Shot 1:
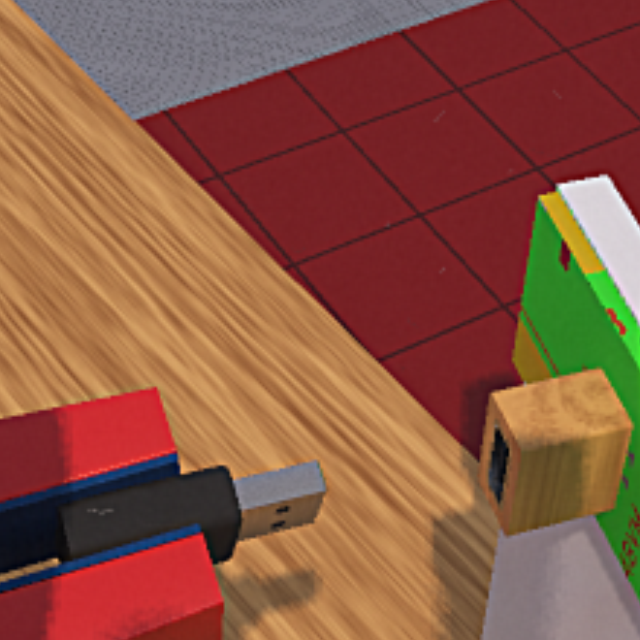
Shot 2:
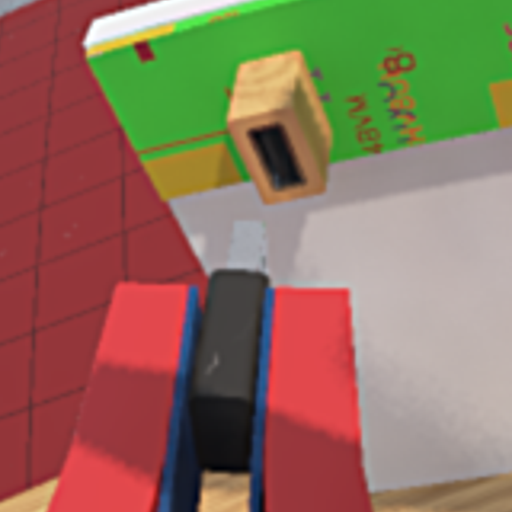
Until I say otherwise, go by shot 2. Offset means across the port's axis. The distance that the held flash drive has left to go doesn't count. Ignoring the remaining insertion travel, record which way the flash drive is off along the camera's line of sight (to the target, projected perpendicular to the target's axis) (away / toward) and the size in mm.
Toward, 3.5 mm

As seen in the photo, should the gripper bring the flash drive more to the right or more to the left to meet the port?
It should bring it more to the right.

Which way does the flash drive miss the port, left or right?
left

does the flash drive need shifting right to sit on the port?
yes

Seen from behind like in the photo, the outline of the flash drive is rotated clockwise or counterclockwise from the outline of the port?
clockwise

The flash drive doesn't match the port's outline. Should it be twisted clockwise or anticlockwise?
anticlockwise

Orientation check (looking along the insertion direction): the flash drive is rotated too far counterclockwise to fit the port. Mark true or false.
False
